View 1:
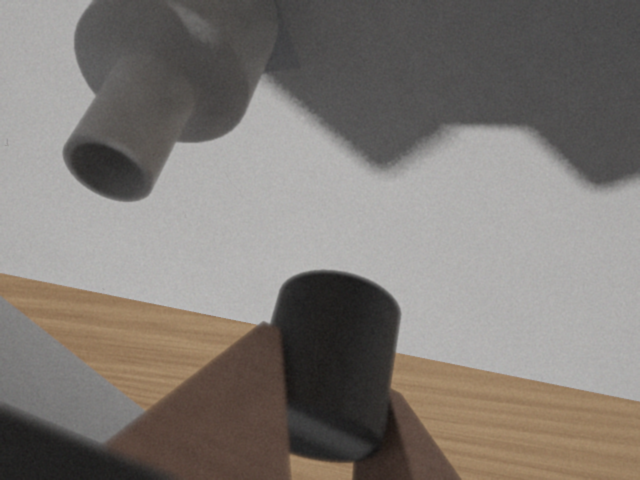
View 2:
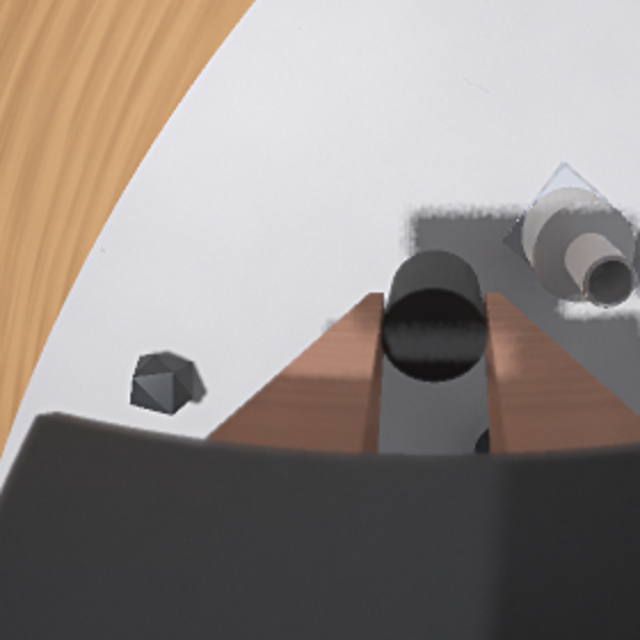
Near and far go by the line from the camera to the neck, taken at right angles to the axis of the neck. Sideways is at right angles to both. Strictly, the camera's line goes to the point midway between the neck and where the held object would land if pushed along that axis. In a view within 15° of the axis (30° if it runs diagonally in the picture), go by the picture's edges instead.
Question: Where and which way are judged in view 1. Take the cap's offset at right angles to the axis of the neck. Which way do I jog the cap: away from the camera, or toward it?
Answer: toward
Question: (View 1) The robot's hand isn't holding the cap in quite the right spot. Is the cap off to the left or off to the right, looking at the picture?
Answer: It's off to the right.
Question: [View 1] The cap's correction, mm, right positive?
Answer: -38.9 mm
